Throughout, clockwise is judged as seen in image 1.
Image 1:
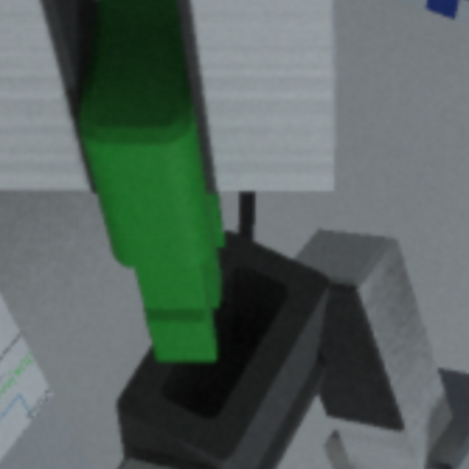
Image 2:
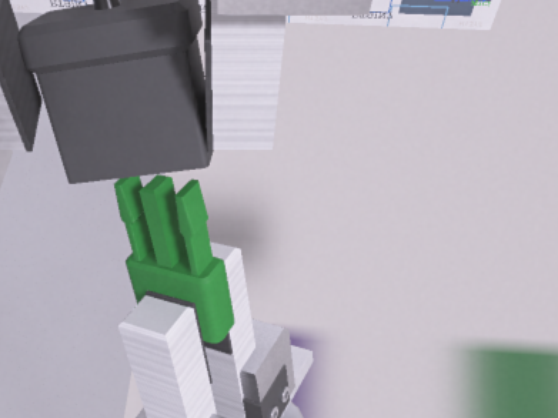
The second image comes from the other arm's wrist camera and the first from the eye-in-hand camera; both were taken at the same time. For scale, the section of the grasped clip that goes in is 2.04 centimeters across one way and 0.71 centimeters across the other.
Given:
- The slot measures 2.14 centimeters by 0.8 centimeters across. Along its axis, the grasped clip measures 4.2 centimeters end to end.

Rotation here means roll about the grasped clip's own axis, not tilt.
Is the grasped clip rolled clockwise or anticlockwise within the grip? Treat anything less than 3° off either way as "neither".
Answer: neither

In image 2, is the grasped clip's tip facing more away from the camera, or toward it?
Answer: Toward
